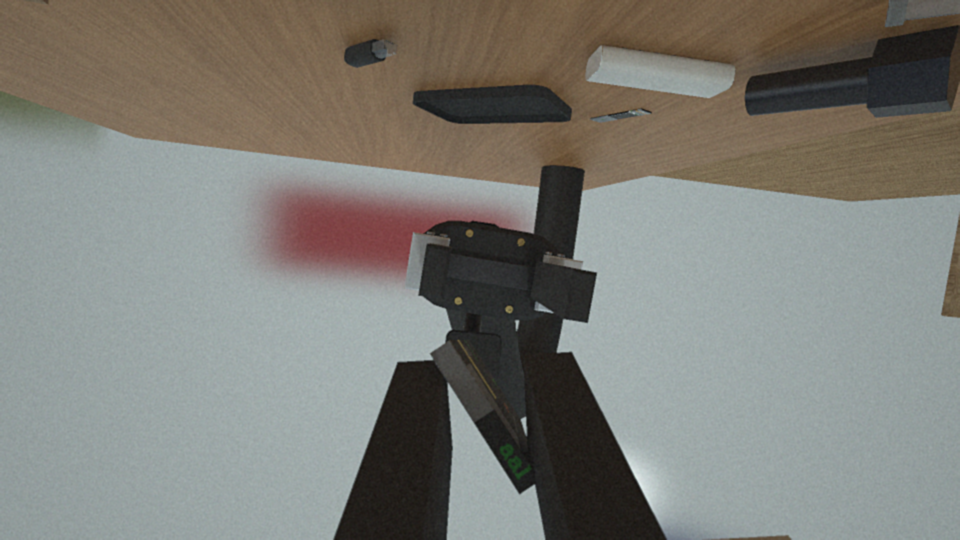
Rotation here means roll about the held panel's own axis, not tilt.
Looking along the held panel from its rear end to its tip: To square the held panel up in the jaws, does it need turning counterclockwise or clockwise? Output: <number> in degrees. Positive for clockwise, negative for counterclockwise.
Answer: 30

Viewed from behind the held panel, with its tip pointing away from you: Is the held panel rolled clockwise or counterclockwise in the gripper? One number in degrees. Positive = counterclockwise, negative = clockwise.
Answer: 30
